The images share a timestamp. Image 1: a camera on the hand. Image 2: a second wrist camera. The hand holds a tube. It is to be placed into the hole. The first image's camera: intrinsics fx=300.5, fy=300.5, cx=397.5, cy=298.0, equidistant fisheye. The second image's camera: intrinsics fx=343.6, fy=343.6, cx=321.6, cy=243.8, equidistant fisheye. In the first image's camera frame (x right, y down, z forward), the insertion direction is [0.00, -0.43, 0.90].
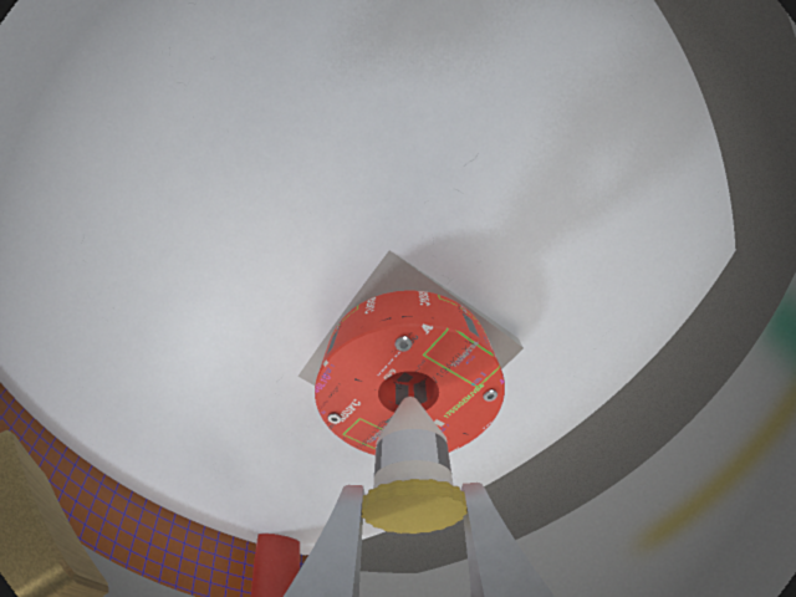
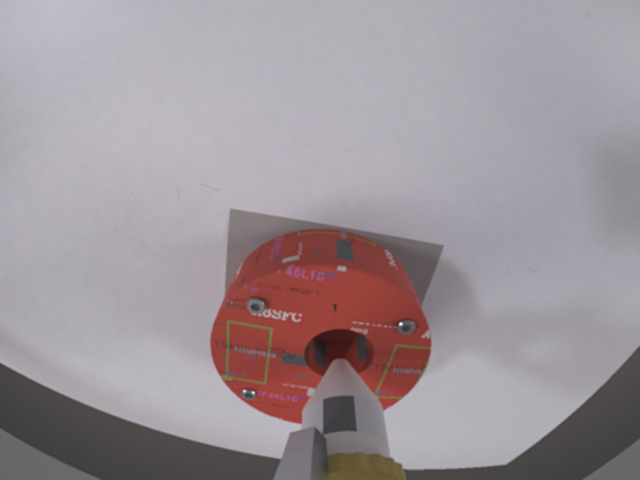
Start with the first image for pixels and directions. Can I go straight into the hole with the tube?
Yes. It's lined up and straight, so slide it straight in.

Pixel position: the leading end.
[409, 402]

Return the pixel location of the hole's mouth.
[408, 394]

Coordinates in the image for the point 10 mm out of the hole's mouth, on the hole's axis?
[409, 410]

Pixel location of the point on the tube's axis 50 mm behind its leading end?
[414, 509]

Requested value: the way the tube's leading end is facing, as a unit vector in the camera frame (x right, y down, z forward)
[0.00, -0.43, 0.90]

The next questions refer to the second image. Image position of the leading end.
[340, 364]

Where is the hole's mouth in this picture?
[339, 355]

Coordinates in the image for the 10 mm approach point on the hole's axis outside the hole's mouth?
[340, 374]

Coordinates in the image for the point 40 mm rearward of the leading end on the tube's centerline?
[345, 457]

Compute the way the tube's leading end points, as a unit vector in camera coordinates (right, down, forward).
[0.00, -0.43, 0.90]

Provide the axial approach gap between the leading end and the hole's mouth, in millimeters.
4.9 mm

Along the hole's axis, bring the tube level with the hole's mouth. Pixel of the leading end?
[339, 356]

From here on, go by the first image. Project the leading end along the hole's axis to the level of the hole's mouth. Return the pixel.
[409, 394]
